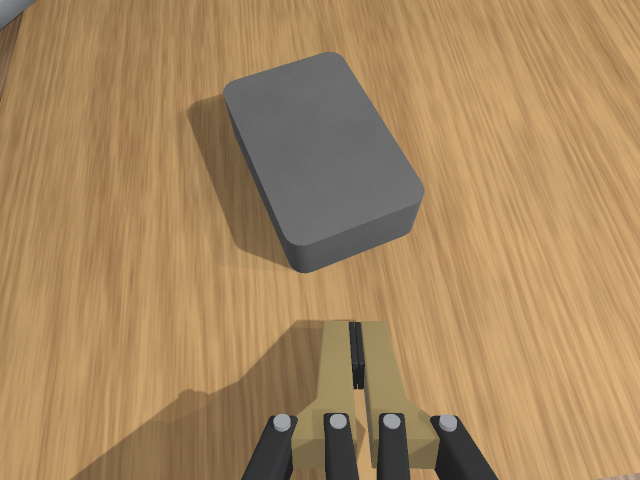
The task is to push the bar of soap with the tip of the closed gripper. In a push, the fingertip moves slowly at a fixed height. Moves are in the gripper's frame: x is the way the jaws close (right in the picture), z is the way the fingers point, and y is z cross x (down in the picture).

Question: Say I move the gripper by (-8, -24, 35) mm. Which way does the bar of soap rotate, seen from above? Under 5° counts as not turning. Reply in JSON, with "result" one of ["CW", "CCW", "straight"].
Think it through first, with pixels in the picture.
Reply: The push goes from (354, 334) to (332, 232).
In the picture, it goes mostly up.
The center of mass is at (317, 156). Projected to the push's height, it's at (318, 164).
The push's line passes through the center of mass.
Pushing up, through the center of mass, slides it with almost no turn.
Answer: {"result": "straight"}
